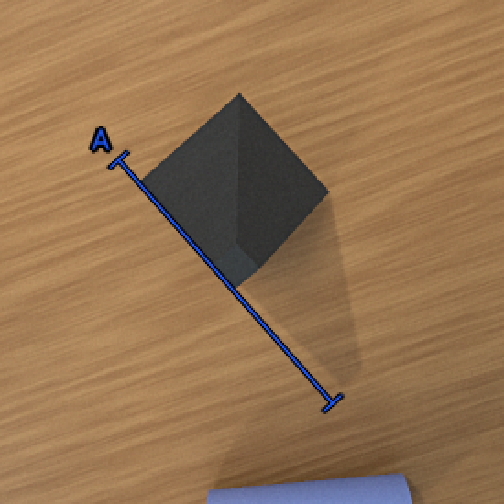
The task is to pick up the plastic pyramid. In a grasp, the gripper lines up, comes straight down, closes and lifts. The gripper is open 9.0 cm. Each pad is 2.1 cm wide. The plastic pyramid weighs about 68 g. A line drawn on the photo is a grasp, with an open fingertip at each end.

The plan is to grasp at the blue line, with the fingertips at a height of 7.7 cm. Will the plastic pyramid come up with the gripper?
No
